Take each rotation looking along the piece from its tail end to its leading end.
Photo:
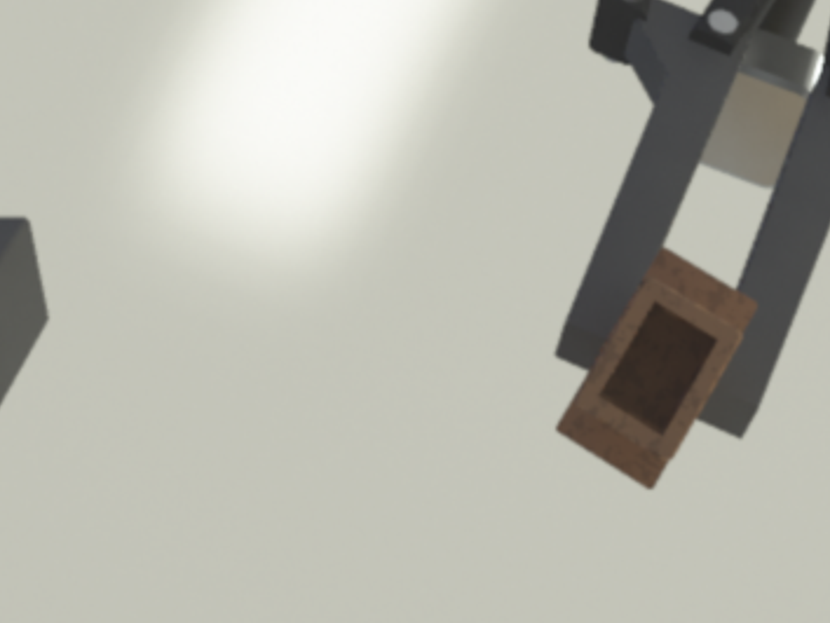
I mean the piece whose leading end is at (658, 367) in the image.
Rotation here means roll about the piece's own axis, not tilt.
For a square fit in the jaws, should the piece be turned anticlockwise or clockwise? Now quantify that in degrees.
Clockwise, 8°

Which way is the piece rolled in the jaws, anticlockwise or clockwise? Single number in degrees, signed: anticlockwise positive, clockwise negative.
8
